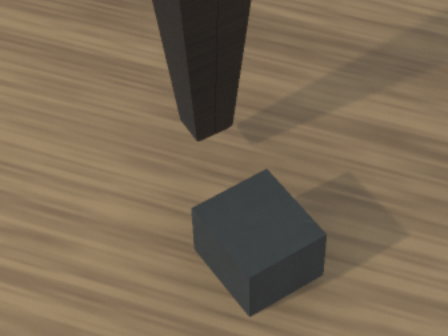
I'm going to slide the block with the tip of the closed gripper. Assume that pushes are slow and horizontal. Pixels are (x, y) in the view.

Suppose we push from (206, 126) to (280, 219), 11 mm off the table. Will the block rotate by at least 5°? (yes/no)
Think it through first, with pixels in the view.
In the view, it goes mostly down.
The center of mass is at (258, 242). Projected to the push's height, it's at (258, 237).
The push's line passes right of the center of mass.
Pushing down, right of the center of mass, turns it clockwise.
Answer: yes
